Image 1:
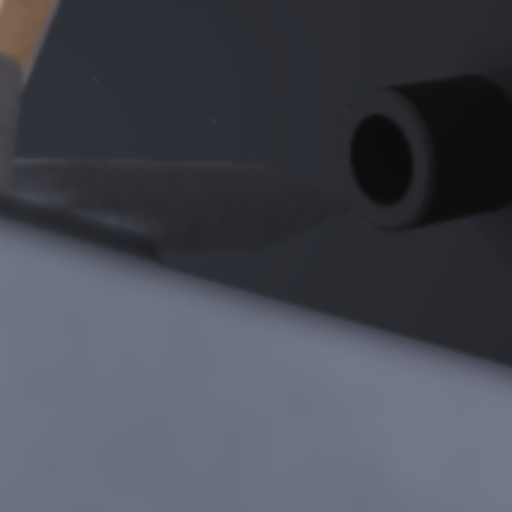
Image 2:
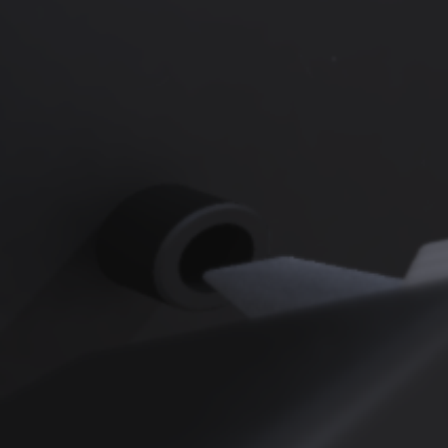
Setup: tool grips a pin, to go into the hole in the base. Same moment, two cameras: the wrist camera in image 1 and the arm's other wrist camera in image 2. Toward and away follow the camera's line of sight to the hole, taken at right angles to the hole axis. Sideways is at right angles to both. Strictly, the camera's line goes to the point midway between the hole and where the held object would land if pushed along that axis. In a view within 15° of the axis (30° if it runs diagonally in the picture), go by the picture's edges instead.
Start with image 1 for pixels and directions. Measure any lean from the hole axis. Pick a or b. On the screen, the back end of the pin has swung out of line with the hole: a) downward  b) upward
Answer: b

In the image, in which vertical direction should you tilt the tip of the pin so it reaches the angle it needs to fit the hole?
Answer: Up

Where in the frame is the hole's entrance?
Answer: [381, 160]

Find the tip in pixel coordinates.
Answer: [347, 206]

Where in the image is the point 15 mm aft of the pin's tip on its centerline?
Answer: [181, 207]

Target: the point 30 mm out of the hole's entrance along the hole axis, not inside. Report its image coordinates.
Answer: [41, 220]

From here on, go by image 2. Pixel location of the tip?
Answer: [207, 275]

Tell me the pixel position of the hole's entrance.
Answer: [217, 258]

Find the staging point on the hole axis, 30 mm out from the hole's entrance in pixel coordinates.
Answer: [419, 332]

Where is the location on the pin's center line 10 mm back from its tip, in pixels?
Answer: [286, 292]

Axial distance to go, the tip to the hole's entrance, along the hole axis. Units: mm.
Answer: 4 mm

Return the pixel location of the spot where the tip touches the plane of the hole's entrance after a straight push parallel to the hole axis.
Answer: [185, 266]

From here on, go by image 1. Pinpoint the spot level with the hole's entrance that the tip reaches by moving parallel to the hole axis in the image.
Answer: [384, 199]

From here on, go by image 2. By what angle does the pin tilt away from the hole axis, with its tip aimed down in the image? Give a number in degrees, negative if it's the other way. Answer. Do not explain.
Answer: 6

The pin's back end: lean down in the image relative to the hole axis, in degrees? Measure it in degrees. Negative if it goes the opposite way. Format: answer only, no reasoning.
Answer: -6
